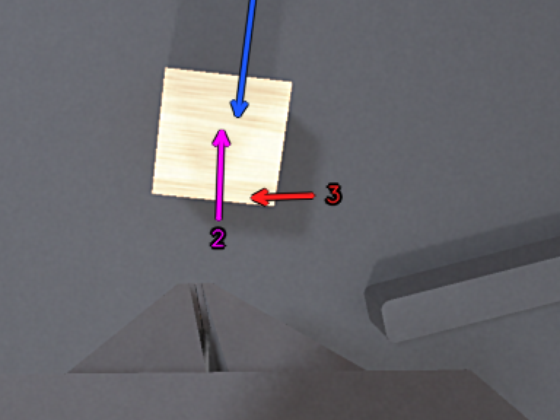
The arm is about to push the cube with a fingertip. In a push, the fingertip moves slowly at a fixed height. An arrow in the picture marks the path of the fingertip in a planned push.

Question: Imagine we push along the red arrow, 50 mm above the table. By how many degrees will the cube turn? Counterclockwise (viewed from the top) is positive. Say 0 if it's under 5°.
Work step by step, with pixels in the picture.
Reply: The push goes from (312, 195) to (253, 197).
In the picture, it goes mostly left.
The center of mass is at (214, 134). Projected to the push's height, it's at (219, 137).
The push's line passes below the center of mass.
Pushing left, below the center of mass, turns it clockwise.
Answer: -17
